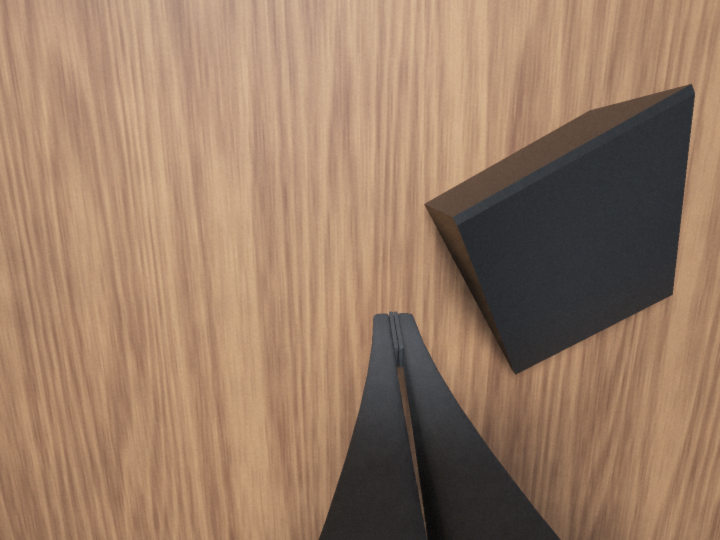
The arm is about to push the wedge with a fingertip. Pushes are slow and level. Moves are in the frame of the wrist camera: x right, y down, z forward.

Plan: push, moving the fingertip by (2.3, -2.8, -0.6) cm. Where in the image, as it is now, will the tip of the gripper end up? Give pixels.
(484, 213)

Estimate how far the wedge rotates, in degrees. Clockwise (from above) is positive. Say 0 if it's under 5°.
17

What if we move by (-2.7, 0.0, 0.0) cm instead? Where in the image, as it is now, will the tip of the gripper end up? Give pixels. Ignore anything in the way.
(292, 320)

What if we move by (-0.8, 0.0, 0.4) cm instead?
(361, 319)
